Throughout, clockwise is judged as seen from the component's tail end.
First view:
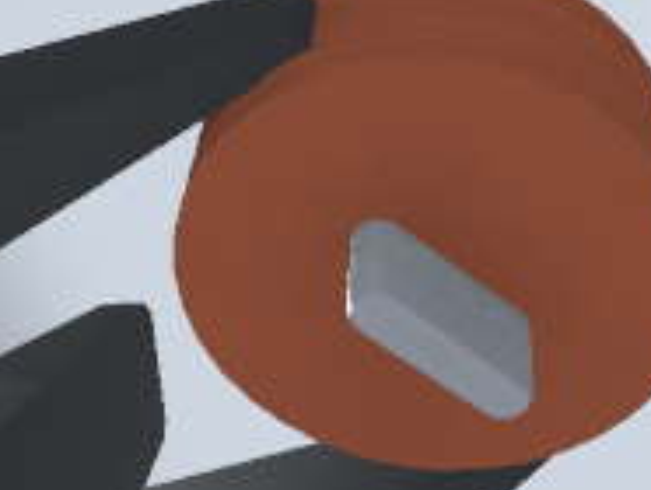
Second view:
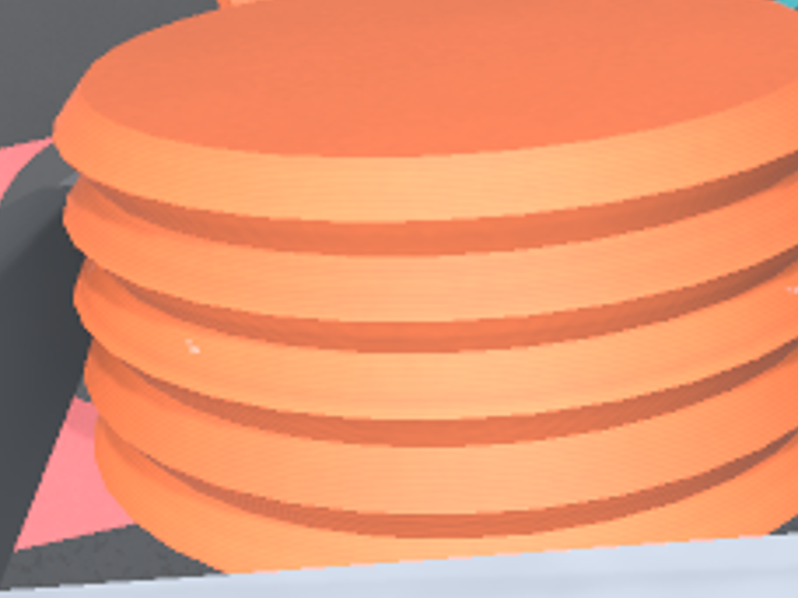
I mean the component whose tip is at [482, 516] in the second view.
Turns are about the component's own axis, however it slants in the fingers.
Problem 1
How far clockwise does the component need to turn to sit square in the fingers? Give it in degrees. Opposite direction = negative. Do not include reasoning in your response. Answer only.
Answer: -14
